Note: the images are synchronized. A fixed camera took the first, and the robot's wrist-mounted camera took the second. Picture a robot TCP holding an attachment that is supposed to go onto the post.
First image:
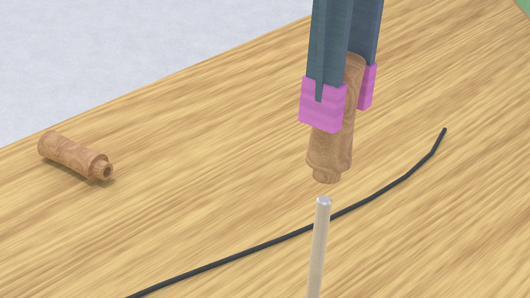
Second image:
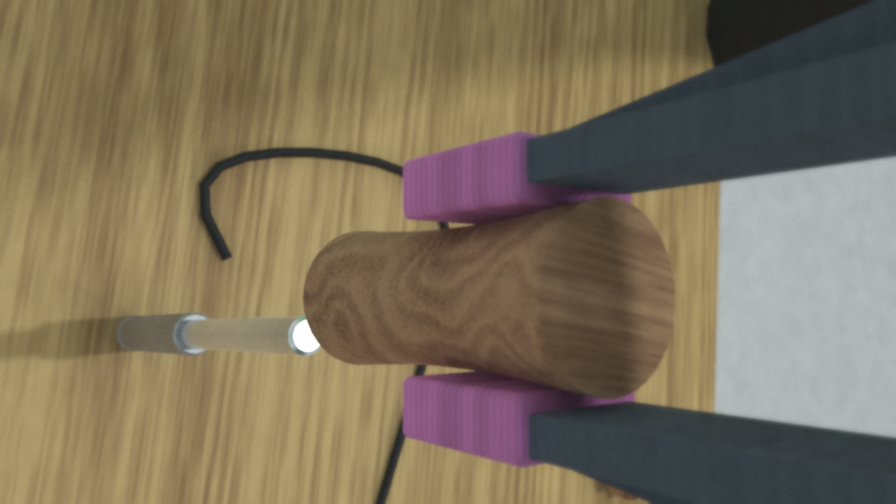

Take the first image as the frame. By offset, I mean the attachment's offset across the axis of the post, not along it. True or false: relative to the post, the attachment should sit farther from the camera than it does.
True
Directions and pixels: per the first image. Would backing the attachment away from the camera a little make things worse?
No
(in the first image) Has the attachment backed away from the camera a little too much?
No
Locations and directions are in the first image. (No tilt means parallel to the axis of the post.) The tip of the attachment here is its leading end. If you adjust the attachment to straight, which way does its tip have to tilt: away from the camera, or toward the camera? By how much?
Away from the camera, 2 degrees
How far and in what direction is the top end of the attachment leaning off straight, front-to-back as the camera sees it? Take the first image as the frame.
2° away from the camera
